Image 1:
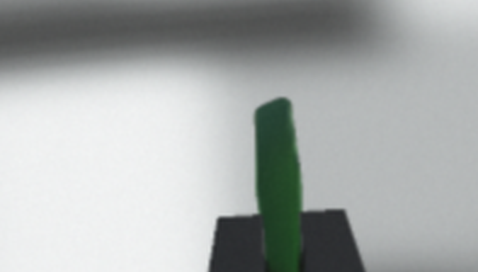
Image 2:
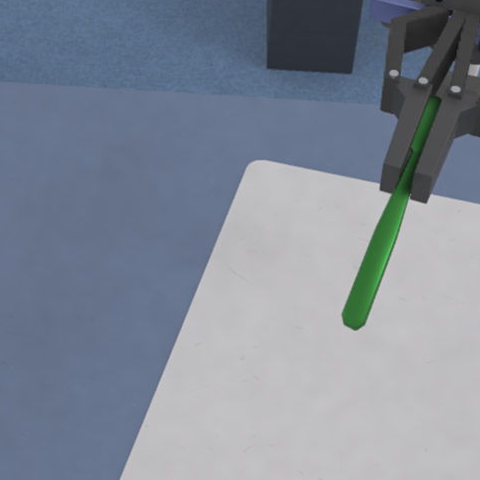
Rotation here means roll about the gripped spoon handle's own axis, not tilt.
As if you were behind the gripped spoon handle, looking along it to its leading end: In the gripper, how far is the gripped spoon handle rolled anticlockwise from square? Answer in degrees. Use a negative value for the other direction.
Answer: 19
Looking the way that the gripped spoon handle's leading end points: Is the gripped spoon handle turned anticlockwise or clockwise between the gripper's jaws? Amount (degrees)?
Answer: 19 degrees anticlockwise
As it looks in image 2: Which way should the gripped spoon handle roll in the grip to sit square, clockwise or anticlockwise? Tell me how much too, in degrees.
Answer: 19 degrees anticlockwise
